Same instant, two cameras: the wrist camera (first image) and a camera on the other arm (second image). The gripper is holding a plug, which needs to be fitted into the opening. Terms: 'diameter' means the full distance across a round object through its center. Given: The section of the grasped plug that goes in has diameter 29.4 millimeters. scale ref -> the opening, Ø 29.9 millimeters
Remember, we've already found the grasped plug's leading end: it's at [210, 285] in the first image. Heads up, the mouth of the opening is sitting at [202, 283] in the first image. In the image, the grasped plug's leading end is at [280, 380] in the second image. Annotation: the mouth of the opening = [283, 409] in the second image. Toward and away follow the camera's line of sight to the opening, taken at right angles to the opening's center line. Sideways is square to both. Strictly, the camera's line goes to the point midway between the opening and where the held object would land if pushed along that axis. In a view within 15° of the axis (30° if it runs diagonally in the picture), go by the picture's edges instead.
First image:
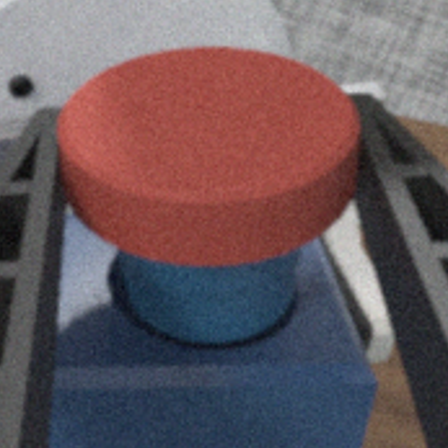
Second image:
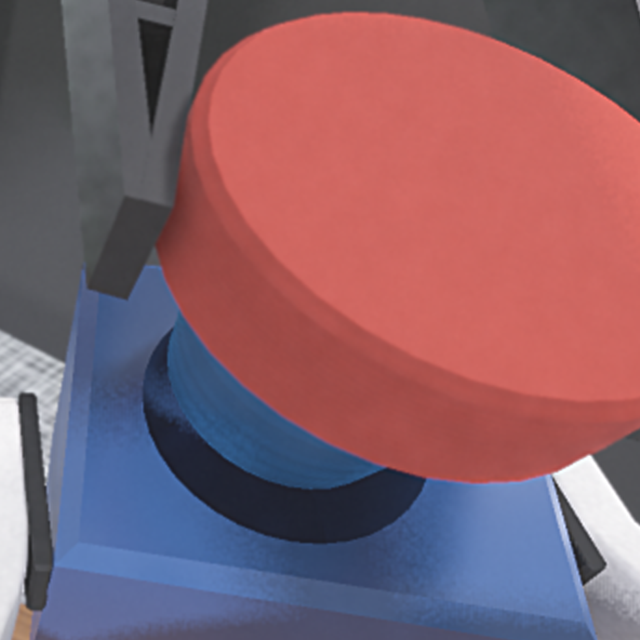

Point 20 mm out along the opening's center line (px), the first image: [216, 176]
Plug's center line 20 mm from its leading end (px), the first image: [208, 176]
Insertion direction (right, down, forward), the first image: [-0.07, 0.87, 0.49]
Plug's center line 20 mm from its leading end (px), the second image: [383, 264]
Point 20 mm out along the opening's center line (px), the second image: [357, 294]
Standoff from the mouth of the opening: 2 mm
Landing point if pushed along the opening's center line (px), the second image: [275, 388]
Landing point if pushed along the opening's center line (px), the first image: [208, 294]
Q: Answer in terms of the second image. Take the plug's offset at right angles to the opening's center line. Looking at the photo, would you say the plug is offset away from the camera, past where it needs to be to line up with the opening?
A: Yes
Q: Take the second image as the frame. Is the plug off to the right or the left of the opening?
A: It's off to the left.
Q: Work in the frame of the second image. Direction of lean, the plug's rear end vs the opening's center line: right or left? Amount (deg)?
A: 6° right
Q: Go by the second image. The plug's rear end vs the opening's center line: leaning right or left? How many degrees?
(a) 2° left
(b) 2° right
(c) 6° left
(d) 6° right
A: d
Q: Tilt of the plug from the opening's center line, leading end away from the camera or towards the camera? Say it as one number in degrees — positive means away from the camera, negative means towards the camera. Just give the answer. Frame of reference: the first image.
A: 1
